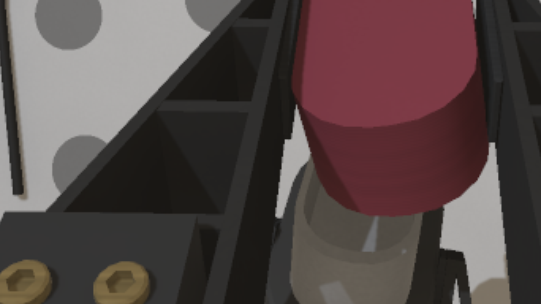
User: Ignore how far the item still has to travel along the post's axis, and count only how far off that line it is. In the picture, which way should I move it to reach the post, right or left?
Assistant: left

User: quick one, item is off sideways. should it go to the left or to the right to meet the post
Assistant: to the left

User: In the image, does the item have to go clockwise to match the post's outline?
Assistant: Yes.

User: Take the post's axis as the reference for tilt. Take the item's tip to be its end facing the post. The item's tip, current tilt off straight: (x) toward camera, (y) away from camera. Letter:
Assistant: y

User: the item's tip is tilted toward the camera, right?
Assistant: no

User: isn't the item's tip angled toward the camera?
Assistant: no

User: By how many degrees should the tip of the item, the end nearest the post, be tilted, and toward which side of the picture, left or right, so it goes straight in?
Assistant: 14° to the left

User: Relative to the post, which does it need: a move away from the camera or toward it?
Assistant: toward

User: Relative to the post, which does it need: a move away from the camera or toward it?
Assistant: toward
